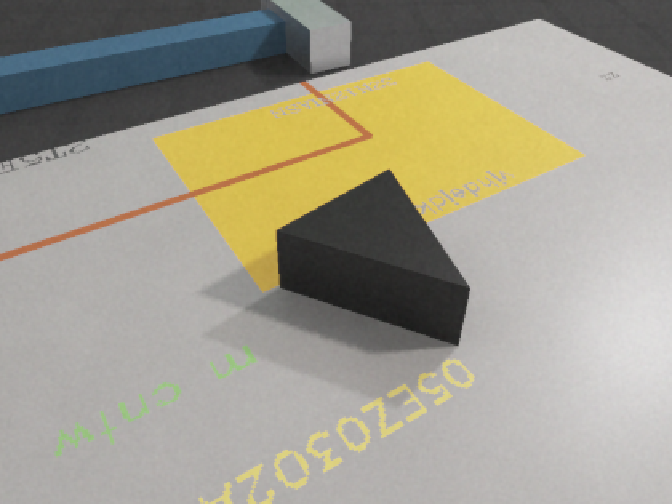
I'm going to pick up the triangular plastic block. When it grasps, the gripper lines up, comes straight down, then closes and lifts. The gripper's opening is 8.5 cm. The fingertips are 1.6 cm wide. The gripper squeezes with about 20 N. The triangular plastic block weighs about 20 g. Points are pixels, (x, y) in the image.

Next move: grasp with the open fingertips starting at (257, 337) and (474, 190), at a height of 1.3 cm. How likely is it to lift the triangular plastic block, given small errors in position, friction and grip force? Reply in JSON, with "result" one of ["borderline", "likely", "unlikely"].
{"result": "likely"}
